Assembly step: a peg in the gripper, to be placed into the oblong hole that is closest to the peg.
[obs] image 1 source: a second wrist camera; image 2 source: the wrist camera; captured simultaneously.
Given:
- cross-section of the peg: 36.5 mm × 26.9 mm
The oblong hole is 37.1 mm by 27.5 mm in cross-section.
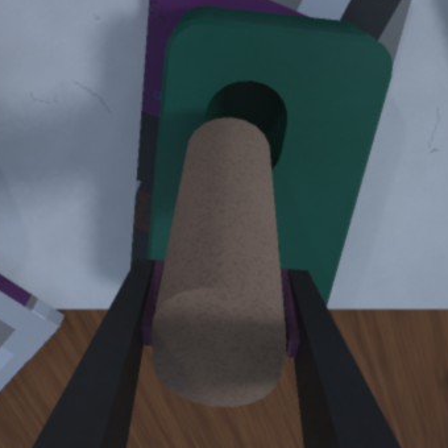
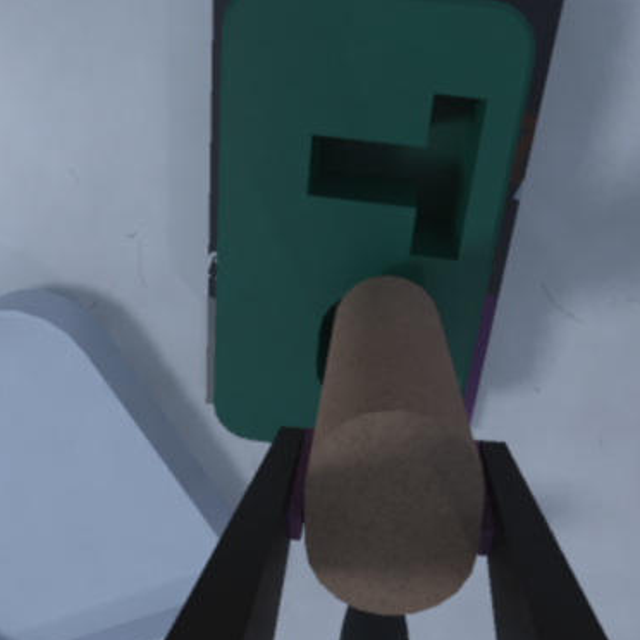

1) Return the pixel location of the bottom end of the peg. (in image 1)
[227, 167]
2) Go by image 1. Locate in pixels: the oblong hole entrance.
[243, 133]
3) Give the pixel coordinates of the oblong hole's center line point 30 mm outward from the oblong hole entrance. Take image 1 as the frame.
[247, 171]
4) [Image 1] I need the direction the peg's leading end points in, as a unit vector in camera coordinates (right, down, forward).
[0.12, -0.51, 0.85]
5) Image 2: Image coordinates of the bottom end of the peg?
[385, 343]
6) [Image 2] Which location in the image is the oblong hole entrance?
[366, 353]
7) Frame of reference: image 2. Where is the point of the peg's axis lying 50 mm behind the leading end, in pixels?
[389, 443]
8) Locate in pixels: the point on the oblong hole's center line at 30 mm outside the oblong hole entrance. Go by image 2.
[360, 415]
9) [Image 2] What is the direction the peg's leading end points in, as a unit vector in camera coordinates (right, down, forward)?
[0.07, -0.30, 0.95]
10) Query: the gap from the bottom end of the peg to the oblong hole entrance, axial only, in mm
9.6 mm
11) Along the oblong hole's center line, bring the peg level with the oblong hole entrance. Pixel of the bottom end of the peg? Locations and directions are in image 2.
[386, 327]
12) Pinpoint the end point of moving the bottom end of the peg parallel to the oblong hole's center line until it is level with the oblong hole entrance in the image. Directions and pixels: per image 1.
[226, 155]
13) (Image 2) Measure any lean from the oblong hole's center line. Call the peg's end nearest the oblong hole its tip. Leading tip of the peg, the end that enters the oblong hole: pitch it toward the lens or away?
Toward the lens
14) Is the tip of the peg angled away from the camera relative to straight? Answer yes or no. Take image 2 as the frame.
yes
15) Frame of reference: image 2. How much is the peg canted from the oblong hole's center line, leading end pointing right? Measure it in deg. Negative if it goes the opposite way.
-1
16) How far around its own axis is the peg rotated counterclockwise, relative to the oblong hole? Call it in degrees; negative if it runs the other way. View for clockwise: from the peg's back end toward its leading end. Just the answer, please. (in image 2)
5
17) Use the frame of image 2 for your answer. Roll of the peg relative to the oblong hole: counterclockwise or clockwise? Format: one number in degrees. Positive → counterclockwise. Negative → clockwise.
5
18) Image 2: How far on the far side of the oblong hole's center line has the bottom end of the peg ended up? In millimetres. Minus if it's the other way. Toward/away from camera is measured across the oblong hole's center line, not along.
-8.5
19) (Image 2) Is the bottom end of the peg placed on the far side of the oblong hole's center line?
no
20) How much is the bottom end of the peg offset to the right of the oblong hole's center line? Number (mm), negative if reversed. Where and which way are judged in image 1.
-6.0
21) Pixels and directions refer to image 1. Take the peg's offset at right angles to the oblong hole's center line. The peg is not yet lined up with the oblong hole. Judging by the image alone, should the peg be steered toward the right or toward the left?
Toward the right
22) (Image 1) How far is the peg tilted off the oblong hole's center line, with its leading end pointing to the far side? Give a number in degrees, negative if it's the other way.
-7
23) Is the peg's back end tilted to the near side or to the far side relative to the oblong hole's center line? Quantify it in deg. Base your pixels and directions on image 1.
far side, 7 degrees
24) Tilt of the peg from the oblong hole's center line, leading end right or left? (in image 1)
right
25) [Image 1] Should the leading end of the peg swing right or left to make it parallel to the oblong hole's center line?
left
